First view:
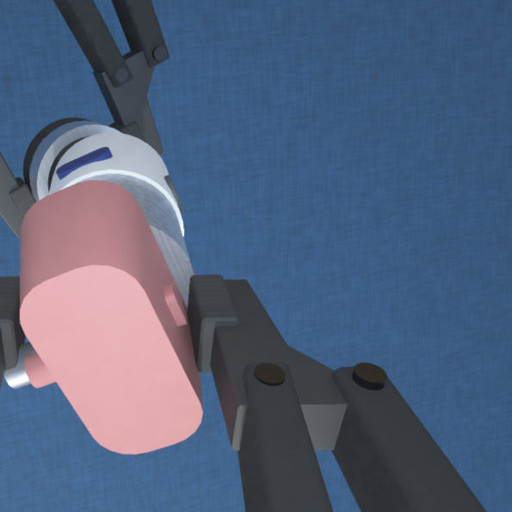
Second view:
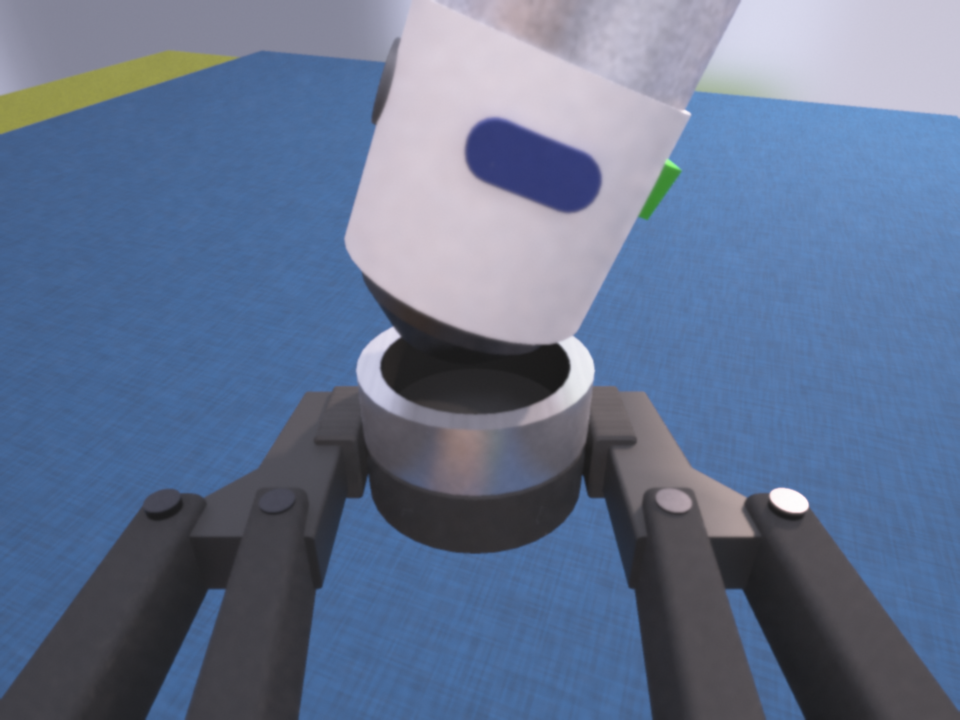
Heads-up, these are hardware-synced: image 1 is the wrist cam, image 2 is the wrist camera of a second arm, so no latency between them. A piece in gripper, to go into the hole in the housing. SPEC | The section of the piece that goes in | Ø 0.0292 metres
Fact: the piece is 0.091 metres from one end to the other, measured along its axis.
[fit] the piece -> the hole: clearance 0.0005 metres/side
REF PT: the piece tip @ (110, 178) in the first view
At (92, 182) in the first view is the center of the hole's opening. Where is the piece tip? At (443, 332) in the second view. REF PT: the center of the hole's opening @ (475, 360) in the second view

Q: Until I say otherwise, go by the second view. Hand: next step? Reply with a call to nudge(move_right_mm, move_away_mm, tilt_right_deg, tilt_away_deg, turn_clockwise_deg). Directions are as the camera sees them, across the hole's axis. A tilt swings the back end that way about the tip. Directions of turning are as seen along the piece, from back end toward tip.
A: nudge(5.0, -0.5, -21, 1, 0)
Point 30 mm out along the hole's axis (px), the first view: (125, 204)
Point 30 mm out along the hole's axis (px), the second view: (475, 165)
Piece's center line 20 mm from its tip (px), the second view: (490, 213)
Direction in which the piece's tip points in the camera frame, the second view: [-0.36, 0.80, 0.48]
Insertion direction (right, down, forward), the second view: [0.00, 0.86, 0.51]
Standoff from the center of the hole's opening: 4.7 mm
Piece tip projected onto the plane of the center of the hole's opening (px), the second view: (443, 359)
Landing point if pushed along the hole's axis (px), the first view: (105, 175)
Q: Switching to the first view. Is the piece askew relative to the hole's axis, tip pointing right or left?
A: Right
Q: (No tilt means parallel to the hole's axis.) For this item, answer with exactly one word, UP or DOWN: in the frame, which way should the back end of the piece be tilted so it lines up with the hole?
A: UP
